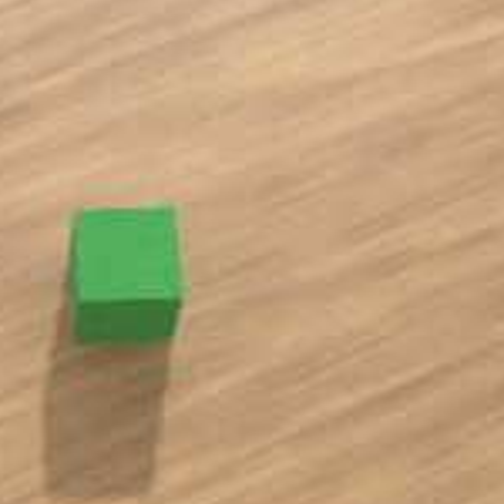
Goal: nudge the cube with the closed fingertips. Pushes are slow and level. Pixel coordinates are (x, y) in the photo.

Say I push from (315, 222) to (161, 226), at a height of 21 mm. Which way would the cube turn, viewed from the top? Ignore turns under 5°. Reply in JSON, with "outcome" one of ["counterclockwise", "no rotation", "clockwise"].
{"outcome": "counterclockwise"}

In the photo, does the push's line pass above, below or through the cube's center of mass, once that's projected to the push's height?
Above it

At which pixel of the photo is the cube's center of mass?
(123, 276)

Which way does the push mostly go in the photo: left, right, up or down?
left
